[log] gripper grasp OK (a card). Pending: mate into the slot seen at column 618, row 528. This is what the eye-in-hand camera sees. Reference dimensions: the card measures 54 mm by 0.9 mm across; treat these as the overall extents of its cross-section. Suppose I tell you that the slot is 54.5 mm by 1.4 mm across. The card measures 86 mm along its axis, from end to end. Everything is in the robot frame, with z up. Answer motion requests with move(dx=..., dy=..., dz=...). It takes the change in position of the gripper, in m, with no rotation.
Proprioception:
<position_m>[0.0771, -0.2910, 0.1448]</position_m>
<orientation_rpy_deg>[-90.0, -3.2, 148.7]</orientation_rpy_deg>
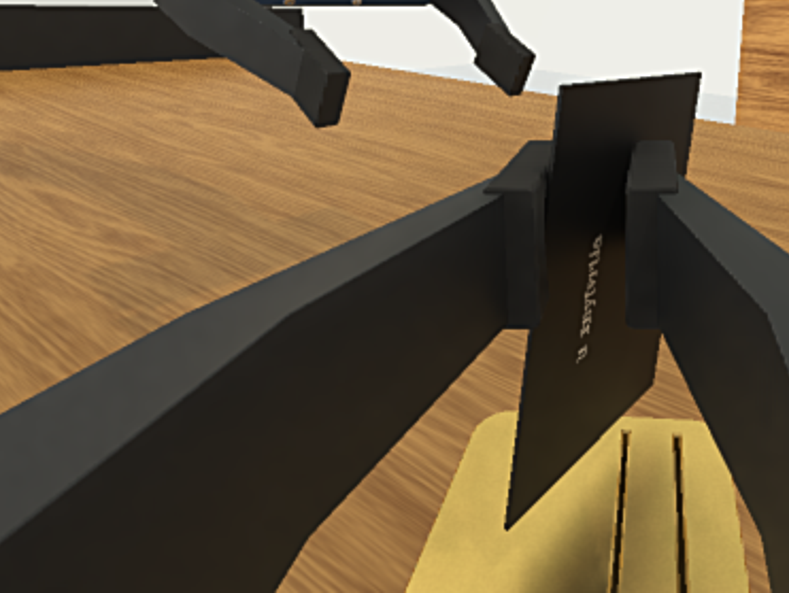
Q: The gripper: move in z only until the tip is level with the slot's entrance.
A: move(dx=0.0000, dy=0.0000, dz=-0.0088)
